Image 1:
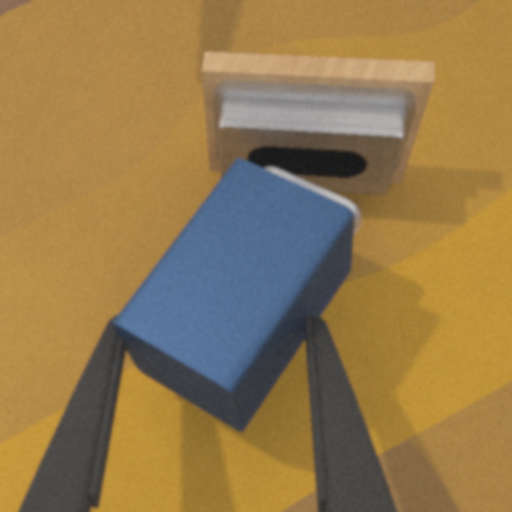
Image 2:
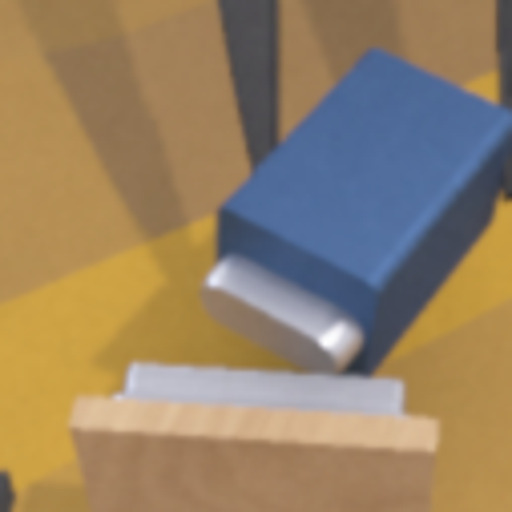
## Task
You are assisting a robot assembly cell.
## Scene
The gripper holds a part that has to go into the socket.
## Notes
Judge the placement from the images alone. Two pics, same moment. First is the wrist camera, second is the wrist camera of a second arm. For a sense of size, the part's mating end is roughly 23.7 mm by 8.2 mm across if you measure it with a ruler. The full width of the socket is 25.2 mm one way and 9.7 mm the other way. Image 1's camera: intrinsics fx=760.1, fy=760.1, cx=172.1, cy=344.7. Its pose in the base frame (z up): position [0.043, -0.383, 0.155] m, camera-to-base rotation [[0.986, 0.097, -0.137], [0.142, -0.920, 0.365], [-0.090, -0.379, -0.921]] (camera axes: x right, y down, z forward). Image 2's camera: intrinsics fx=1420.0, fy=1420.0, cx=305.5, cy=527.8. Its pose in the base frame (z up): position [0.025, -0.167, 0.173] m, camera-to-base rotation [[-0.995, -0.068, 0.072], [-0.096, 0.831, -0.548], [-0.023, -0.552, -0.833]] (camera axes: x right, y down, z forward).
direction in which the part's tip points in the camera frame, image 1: [0.57, -0.78, 0.25]
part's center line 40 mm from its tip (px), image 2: [411, 163]
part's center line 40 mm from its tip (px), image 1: [198, 353]
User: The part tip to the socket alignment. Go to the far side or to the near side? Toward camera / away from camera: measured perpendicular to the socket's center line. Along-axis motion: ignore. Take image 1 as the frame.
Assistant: far side
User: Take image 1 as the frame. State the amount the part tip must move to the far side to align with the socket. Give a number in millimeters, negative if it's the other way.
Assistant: 5
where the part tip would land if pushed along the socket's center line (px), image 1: [314, 147]
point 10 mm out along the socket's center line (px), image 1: [302, 202]
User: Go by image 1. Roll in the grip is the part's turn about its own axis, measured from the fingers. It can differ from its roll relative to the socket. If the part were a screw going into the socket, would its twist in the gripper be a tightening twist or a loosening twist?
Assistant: It would be a loosening twist of 6 degrees.
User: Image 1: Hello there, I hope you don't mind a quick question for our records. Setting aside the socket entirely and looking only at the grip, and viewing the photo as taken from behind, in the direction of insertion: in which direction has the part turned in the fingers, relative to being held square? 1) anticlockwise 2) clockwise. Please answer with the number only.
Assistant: 1
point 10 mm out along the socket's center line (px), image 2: [277, 364]
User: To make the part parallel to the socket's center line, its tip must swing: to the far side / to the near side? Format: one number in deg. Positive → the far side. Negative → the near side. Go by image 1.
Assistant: 1
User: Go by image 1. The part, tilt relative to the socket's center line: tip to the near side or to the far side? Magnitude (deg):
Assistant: near side, 1°
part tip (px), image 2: [267, 331]
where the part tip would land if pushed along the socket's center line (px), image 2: [257, 395]
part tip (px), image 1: [310, 194]
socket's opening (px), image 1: [306, 162]
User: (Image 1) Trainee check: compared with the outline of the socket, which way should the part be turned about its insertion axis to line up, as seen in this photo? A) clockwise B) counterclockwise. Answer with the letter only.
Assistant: A
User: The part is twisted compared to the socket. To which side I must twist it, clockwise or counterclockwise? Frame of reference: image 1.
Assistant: Clockwise
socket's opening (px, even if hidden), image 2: [269, 420]
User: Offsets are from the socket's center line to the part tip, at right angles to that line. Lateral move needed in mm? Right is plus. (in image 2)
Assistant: 2 mm
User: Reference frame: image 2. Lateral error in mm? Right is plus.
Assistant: -2 mm
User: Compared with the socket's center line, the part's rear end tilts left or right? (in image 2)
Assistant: right
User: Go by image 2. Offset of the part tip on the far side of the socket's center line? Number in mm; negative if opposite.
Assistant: -5
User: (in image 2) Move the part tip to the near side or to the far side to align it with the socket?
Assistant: far side
